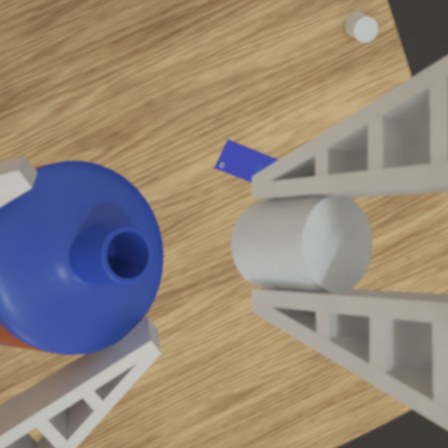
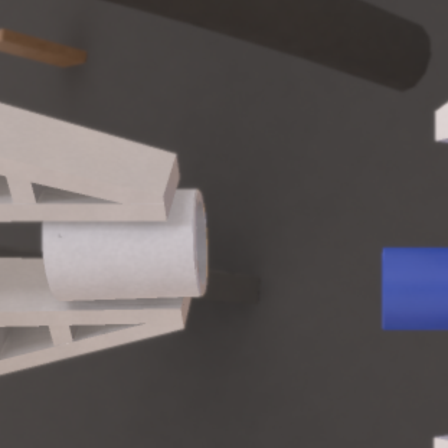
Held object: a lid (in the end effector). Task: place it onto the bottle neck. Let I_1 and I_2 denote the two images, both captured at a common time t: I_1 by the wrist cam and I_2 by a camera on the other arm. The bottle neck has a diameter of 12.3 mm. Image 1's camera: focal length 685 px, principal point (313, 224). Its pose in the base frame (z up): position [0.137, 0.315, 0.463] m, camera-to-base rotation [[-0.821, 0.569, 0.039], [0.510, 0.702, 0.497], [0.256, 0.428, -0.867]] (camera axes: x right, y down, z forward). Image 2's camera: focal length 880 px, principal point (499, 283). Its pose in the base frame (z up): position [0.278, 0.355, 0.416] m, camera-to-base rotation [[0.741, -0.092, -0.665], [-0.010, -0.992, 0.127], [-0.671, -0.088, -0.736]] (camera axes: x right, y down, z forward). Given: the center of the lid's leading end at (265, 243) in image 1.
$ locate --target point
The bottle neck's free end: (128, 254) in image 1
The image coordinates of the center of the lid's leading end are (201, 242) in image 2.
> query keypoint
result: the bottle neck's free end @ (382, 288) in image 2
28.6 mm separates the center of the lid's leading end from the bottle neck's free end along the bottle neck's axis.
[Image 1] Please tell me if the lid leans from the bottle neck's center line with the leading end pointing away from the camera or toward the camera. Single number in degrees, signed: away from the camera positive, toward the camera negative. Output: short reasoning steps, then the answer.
If it were straight, the lid would be seen about 43° from end-on
It's seen about 37° from end-on
Its rear end leans 43 - 37 = 6° toward the camera, so its leading end points away from the camera
Final answer: 6

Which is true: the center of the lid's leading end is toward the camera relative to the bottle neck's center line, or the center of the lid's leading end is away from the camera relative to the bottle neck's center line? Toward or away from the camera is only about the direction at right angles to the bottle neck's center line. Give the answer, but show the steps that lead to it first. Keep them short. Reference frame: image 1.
Image 1: leading end at (265, 243), bottle neck at (128, 254)
Image 2: leading end at (201, 242), bottle neck at (382, 288)
Let g be the gap along the axis, d the offset away from image 1's camera, and s the offset downward in image 1
s ≈ -0.9 mm
In image 1 it looks 26.1 mm out along the axis: 0.53 g + 0.85 d + 0.01 s = 26.1
In image 2 it looks 28.4 mm out along the axis: 1.0 g - 0.01 d + 0.01 s = 28.4
Solving: g = 28.5 mm, d = 12.9 mm
Final answer: away
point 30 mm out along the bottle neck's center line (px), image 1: (219, 251)
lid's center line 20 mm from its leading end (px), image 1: (335, 243)
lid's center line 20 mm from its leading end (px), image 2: (64, 245)
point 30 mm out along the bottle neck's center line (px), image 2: (174, 287)
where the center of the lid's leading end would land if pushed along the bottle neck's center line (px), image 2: (384, 244)
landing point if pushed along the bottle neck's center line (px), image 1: (178, 248)
